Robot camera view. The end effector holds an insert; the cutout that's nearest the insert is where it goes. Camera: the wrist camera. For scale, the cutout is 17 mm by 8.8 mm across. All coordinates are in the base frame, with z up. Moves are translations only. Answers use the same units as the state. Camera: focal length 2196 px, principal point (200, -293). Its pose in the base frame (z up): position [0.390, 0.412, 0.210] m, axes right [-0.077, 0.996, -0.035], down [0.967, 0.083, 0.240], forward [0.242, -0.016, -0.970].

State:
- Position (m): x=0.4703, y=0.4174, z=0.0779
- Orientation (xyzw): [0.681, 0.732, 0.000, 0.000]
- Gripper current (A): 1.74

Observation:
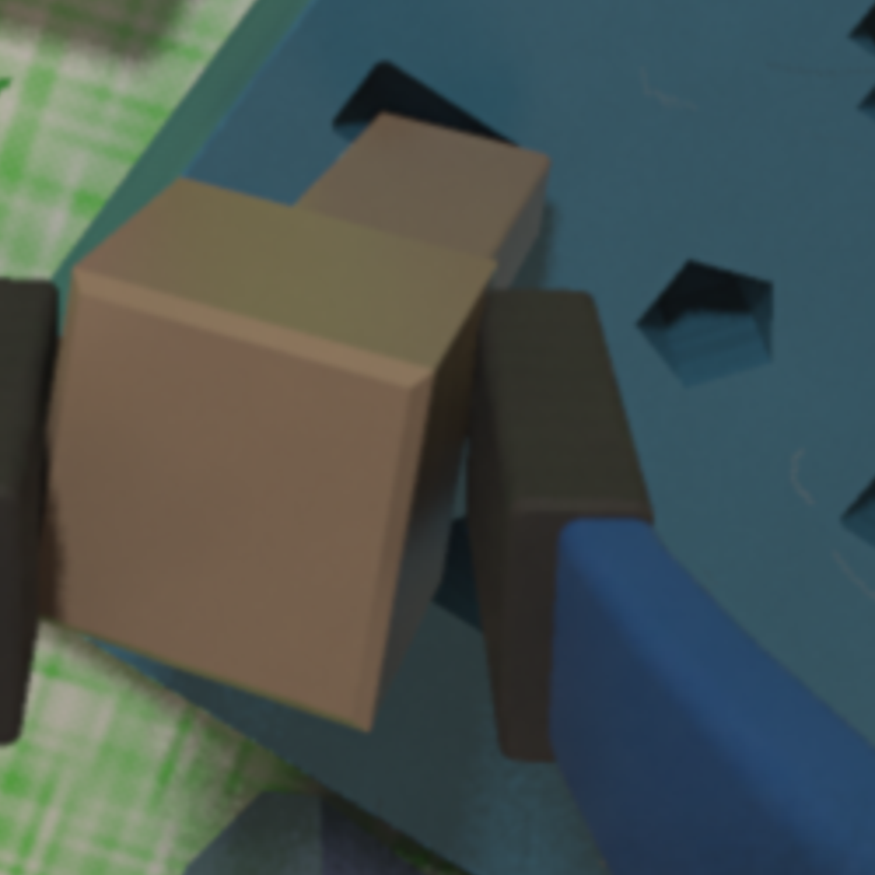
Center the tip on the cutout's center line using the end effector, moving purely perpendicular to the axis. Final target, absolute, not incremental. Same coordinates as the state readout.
x=0.4704, y=0.4153, z=0.0779
